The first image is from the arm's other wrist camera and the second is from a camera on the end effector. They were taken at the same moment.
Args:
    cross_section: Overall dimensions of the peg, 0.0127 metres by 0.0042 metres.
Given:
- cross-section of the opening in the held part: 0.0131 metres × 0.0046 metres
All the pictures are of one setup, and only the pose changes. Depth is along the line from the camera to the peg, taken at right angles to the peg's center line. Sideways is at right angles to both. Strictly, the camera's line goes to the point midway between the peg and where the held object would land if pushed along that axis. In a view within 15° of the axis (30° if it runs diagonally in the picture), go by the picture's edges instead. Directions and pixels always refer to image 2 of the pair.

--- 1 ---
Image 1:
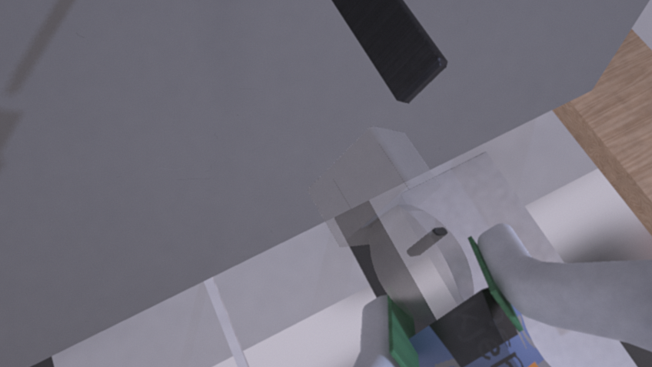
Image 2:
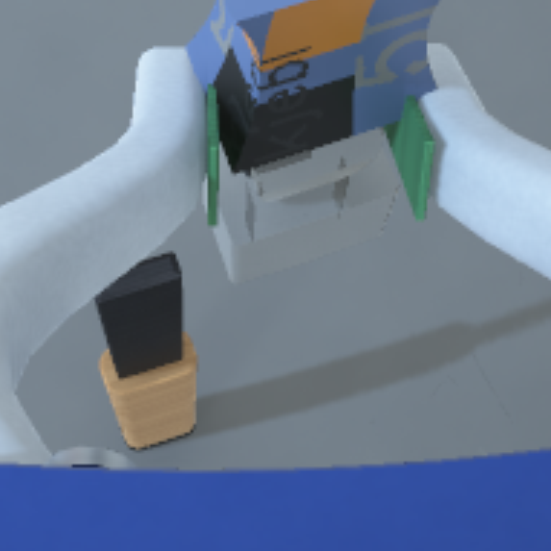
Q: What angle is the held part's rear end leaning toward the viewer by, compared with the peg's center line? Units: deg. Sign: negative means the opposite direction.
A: -1

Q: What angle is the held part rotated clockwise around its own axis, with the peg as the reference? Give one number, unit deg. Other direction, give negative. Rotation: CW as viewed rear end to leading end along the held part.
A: 2

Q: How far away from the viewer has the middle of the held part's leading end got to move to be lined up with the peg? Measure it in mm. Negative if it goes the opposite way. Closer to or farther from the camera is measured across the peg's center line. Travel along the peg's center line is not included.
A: -9.4

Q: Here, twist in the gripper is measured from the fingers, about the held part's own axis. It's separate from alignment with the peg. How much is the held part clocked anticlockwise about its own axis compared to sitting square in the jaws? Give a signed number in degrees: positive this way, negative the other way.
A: 17

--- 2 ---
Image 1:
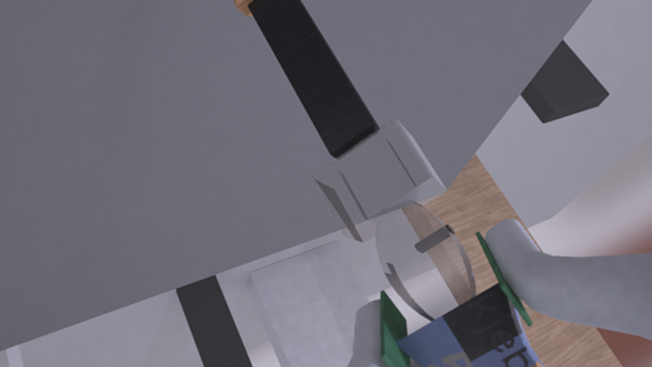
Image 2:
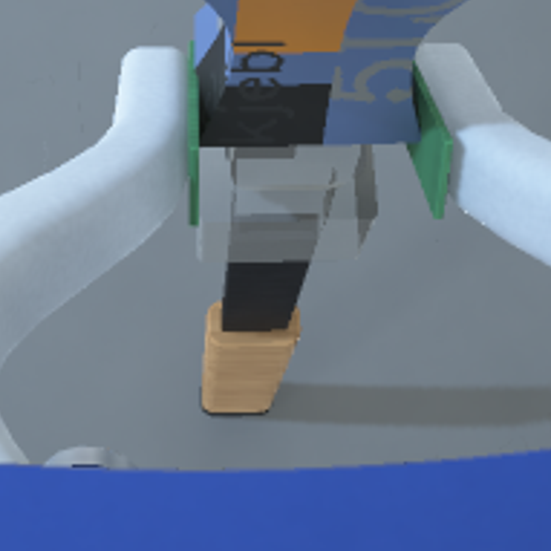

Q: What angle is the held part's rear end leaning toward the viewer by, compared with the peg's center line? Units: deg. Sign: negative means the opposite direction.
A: 0

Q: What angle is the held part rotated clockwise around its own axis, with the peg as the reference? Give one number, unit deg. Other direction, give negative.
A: 0

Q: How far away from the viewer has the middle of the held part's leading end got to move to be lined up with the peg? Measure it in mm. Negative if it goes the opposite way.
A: 0.0

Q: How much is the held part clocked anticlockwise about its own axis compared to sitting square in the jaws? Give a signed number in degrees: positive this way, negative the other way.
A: 0

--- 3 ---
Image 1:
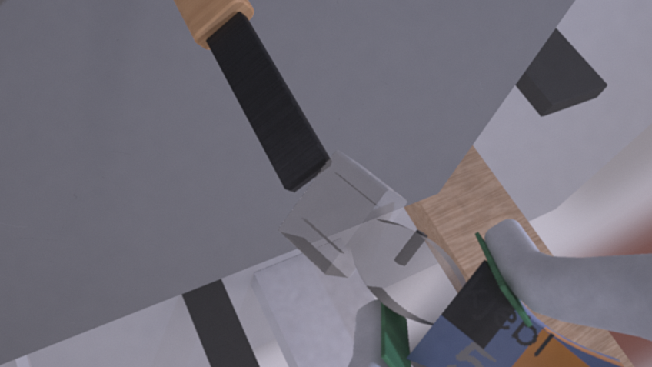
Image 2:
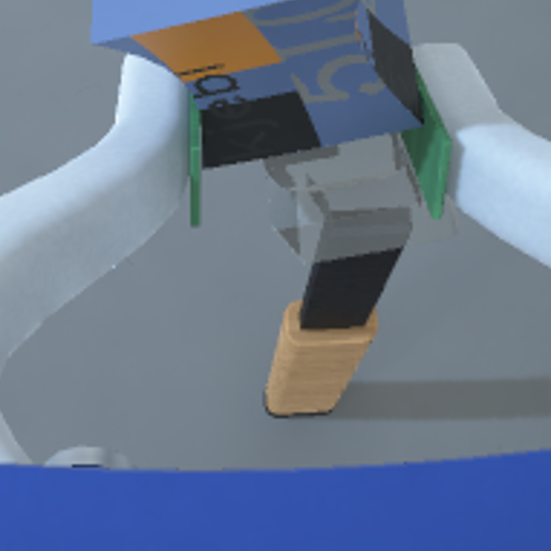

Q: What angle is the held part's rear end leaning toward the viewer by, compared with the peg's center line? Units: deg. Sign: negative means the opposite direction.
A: 9

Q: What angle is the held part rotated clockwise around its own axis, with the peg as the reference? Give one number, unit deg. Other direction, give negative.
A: 0

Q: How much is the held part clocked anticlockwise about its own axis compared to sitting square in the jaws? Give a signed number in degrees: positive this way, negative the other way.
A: 2

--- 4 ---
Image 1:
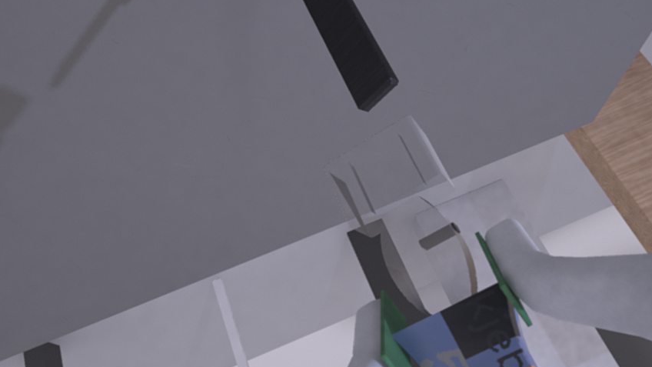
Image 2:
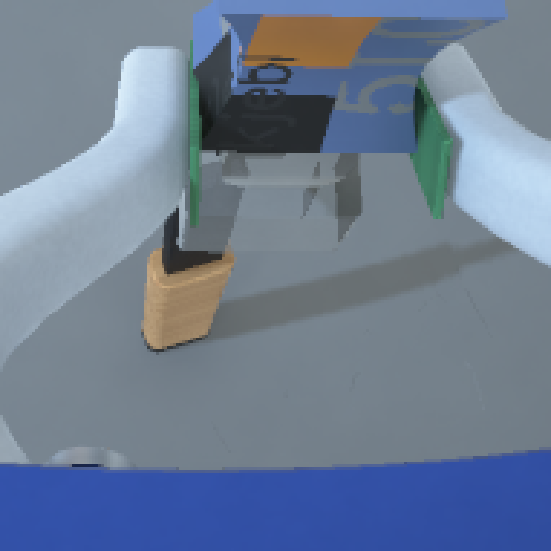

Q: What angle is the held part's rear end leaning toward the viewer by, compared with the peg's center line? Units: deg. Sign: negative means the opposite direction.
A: -1

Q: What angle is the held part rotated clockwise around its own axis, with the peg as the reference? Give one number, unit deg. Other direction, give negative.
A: 19

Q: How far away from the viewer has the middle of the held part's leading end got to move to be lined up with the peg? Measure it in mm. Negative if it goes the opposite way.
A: 10.4

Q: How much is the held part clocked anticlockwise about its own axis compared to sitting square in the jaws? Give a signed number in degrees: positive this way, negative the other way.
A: 0
